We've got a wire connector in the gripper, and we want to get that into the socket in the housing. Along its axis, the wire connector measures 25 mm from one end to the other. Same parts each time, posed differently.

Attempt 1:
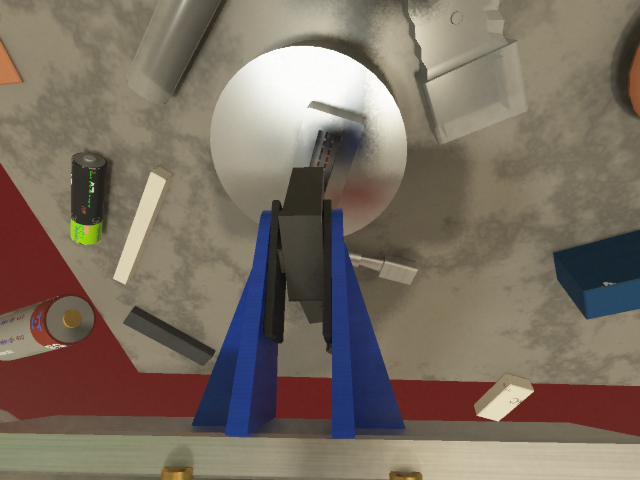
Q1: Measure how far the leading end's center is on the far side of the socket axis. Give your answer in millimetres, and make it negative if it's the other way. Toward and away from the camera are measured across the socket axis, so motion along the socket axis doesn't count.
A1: -0.2
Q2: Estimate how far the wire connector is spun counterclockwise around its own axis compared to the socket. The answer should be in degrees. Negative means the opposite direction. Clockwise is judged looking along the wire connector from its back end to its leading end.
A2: 17
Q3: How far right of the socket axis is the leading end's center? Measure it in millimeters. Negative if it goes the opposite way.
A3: 0.0

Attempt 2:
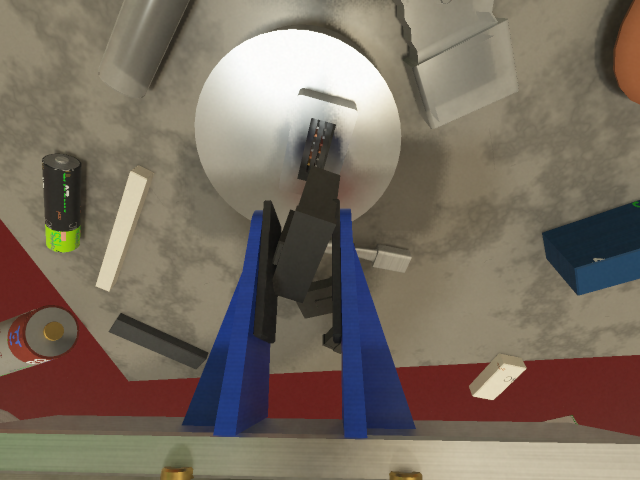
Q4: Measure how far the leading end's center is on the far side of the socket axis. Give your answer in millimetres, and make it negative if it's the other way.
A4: 3.6
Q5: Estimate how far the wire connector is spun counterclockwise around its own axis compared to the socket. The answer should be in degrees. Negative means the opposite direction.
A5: -4
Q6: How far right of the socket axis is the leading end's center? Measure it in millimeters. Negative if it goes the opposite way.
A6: 1.0

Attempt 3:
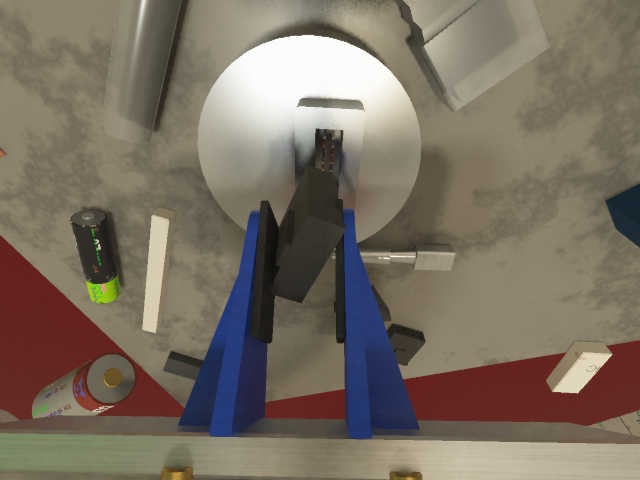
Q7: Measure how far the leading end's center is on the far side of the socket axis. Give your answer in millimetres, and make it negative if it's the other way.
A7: 4.3
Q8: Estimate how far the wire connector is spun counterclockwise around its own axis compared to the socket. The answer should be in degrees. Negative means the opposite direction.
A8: -22
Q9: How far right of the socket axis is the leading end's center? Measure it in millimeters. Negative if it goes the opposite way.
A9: -5.1

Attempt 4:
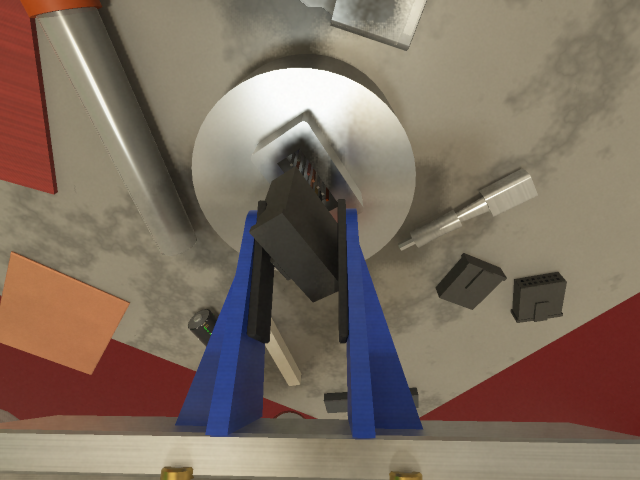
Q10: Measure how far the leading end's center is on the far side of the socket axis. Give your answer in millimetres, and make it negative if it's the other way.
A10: 0.0
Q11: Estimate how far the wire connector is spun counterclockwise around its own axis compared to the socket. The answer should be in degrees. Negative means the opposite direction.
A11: 0
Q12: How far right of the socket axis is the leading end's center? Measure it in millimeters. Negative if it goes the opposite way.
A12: 0.0

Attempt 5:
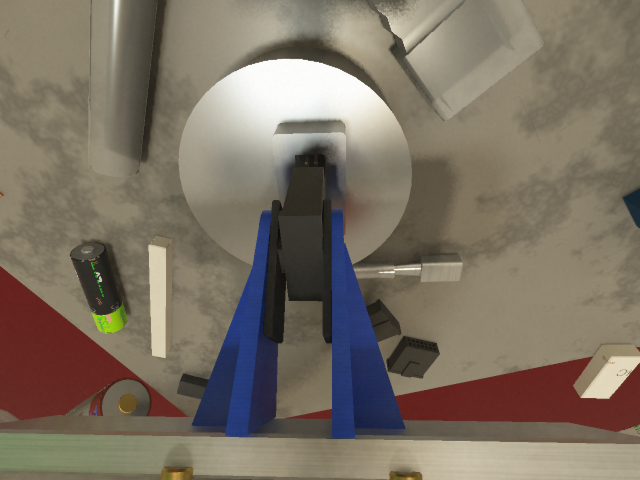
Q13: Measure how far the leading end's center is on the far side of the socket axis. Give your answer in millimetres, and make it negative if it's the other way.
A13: 0.0
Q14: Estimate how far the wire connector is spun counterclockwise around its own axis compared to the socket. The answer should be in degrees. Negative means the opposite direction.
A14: 0
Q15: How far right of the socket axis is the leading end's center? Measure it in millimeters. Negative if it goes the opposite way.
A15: 0.2
